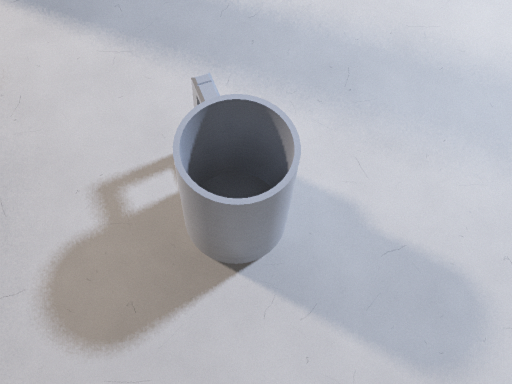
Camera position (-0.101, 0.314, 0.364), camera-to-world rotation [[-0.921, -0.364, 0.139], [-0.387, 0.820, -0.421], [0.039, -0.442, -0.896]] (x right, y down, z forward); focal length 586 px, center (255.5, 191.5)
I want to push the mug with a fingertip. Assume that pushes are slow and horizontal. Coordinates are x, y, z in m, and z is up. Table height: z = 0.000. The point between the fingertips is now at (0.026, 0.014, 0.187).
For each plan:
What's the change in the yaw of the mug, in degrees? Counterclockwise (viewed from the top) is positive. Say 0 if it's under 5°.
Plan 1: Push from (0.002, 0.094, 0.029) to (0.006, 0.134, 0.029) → 20
